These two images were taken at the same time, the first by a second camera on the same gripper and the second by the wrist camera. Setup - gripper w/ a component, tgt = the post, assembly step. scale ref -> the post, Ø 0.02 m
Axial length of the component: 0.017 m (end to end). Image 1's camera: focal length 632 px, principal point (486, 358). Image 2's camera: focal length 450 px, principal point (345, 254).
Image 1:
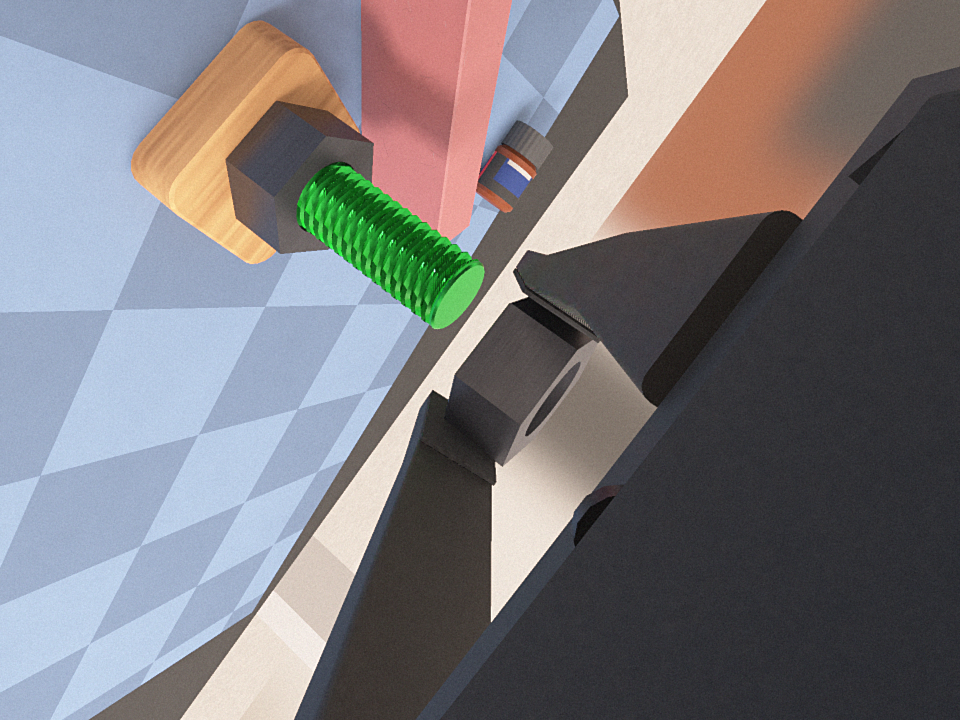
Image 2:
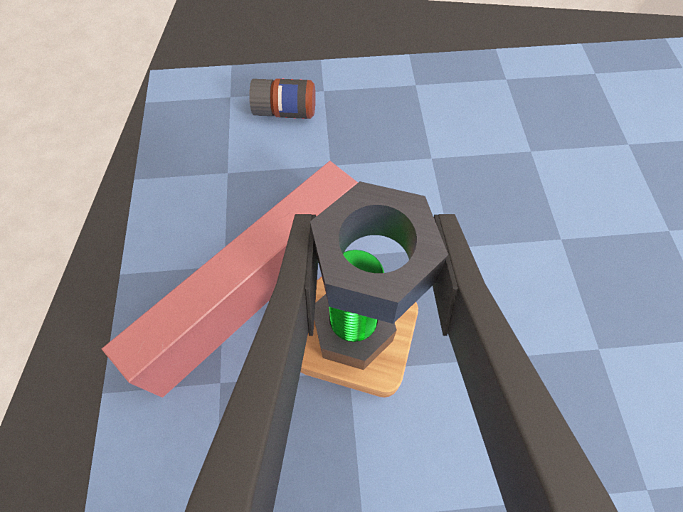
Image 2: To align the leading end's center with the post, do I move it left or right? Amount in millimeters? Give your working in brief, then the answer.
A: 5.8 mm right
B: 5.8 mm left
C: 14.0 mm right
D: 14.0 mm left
Leading end at (375, 265), post at (355, 274)
Gap along the axis ≈ 15.6 mm
Pushed straight on, it lands at (372, 285)
Its miss has a component of 17.6 px right
Scale that way ≈ 3.06 px/mm
Offset = 17.6 / 3.06 = 5.8 mm
So: B
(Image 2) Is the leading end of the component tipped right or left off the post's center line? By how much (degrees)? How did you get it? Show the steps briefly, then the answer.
Leading end at (375, 265)
10 mm back along its center line: (376, 250)
If it were straight, that would be at (377, 250)
The difference has a component of 0.8 px left
At about 3.66 px/mm, that's 0.8 / 3.66 = 0.2 mm
Its back end leans asin(0.2 / 10) = 1° that way, so its leading end points right
So: Right, 1°
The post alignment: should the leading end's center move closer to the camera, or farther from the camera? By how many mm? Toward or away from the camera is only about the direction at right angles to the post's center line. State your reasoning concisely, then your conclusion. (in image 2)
Image 2: leading end at (375, 265), post at (355, 274)
Image 1: leading end at (492, 355), post at (459, 297)
Let g be the gap along the axis, d the offset away from image 2's camera, and s the offset to the right in image 2
s ≈ 5.8 mm
In image 2 it looks 3.0 mm out along the axis: 0.41 g + 0.91 d - 0.04 s = 3.0
In image 1 it looks 13.7 mm out along the axis: 0.94 g + 0.33 d + 0.02 s = 13.7
Solving: g = 15.7 mm, d = -3.5 mm
So: Farther, 3.5 mm
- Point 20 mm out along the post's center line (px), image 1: (526, 347)
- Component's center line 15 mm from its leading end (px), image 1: (545, 394)
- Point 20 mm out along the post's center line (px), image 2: (357, 246)
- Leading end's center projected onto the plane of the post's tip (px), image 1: (441, 315)
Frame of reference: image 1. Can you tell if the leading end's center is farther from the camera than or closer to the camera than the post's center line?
Closer
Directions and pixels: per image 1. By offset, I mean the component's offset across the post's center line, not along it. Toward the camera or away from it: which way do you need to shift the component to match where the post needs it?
Away
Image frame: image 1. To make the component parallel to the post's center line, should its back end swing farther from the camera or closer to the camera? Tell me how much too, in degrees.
0°
